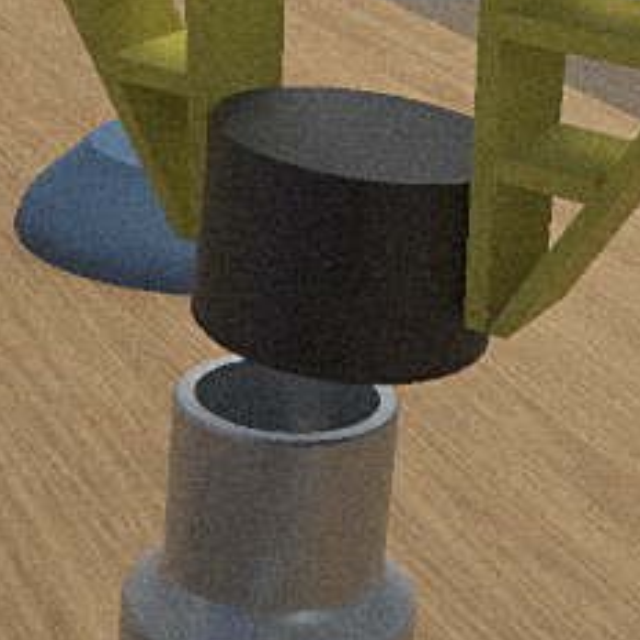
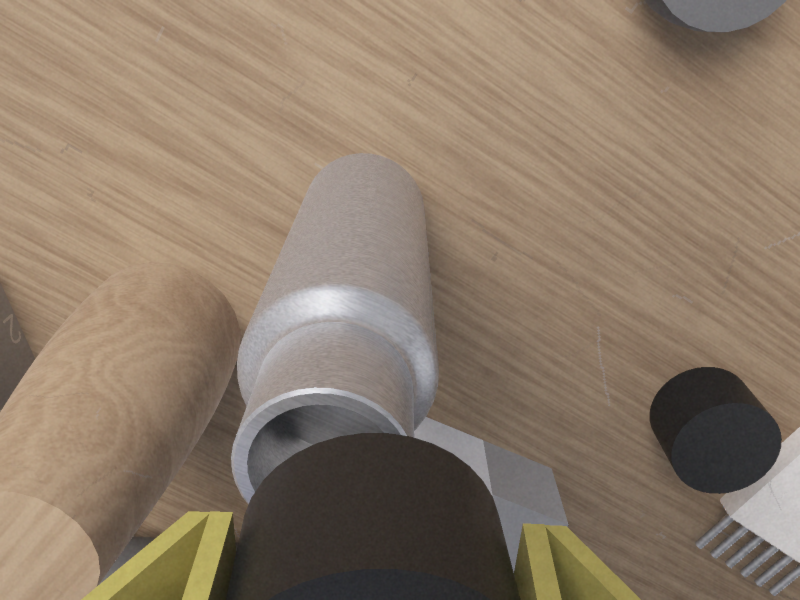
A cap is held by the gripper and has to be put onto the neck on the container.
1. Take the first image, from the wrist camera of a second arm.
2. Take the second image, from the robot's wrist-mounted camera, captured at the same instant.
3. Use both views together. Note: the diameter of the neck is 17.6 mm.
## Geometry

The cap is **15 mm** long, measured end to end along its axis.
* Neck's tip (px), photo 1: [288, 393]
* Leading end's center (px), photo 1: [341, 322]
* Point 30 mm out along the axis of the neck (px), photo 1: [319, 17]
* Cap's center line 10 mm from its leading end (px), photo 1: [359, 197]
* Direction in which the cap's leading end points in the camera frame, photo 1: [-0.17, 0.93, 0.32]
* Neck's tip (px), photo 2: [322, 469]
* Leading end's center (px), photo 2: [372, 539]
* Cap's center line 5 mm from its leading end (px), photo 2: [372, 582]
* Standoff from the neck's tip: 7.8 mm
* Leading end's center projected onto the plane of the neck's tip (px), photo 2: [375, 482]
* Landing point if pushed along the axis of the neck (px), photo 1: [332, 417]

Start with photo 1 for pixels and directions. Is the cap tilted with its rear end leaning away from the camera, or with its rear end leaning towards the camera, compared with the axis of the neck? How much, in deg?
1° towards

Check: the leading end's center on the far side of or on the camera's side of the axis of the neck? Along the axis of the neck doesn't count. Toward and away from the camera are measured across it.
Camera's side

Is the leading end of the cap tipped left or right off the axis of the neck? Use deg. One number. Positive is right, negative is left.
-3

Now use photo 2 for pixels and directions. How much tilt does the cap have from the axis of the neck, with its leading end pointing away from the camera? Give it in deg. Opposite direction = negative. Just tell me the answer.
0

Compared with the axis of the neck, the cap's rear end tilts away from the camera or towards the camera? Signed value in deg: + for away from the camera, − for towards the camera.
0
